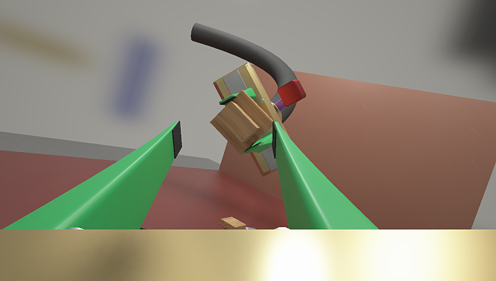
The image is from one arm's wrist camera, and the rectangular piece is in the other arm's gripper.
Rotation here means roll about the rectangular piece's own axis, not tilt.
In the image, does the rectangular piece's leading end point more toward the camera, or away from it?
toward
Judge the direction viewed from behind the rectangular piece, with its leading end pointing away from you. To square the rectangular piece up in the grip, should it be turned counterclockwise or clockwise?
counterclockwise
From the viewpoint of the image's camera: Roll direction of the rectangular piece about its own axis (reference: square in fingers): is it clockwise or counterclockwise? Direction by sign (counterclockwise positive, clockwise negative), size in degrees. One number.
+16
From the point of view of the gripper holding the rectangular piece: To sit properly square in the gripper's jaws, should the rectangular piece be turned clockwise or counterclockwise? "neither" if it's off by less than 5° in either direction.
counterclockwise
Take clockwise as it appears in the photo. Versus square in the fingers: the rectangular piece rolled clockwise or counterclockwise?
counterclockwise
